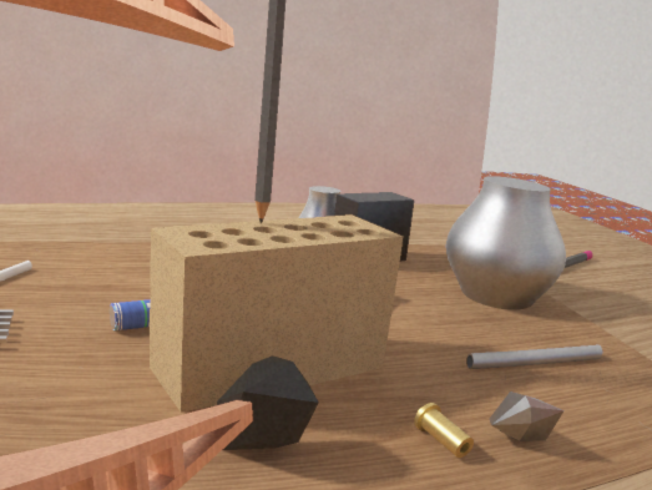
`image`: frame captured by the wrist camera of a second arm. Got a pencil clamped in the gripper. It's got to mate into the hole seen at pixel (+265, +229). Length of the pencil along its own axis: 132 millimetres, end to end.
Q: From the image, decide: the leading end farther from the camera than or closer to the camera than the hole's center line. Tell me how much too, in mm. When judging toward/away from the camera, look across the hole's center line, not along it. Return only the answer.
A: Farther, 8.7 mm

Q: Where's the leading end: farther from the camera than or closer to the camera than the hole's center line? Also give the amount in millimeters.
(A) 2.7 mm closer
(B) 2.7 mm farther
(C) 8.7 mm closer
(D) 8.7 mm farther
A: D

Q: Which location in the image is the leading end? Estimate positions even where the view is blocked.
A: (260, 223)

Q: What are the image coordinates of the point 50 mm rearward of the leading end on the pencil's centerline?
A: (269, 111)

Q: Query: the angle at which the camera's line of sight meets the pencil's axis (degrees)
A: 76°

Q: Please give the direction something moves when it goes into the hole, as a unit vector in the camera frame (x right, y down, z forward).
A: [-0.06, 0.96, 0.27]

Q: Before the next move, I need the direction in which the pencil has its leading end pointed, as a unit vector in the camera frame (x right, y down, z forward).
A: [-0.07, 0.96, 0.26]

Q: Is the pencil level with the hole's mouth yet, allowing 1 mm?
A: Yes

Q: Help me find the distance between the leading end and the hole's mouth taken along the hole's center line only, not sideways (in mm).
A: 0.2 mm

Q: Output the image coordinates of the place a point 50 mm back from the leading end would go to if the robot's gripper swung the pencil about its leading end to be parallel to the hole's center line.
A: (269, 111)

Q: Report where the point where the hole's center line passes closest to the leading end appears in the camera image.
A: (265, 229)

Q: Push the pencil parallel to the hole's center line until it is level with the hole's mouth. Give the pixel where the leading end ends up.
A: (260, 223)
